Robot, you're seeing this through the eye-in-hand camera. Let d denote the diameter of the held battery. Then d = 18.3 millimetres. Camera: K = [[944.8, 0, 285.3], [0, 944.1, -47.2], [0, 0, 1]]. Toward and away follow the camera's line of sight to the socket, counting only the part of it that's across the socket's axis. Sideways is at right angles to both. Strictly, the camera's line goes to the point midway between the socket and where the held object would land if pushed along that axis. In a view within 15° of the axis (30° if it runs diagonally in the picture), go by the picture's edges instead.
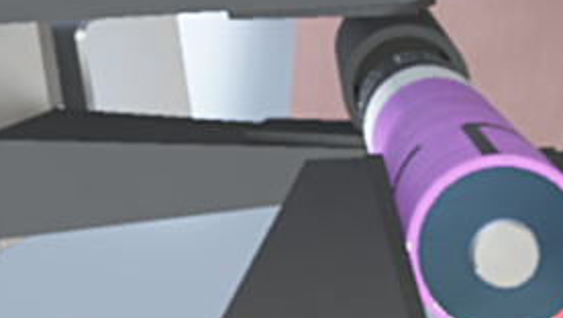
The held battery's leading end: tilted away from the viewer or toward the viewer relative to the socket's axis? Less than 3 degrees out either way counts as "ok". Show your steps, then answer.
If it were straight, the held battery would be seen about 19° from end-on
It's seen about 14° from end-on
Its rear end leans 19 - 14 = 5° toward the viewer, so its leading end points away from the viewer
Answer: away
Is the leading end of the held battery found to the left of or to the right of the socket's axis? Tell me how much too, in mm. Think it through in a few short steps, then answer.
Leading end at (414, 106), socket at (406, 87)
Gap along the axis ≈ 11.0 mm
Pushed straight in, it lands at (406, 87)
Its miss has a component of 0.2 px to the right
Scale that way ≈ 5.71 px/mm
Offset = 0.2 / 5.71 = 0.0 mm
Answer: 0.0 mm
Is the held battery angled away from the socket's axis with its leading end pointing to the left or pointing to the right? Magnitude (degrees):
2 degrees left
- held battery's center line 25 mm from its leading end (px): (438, 145)
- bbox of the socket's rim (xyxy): [353, 36, 459, 138]
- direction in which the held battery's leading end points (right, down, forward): [0.01, -0.05, 1.00]
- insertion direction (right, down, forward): [0.01, -0.14, 0.99]
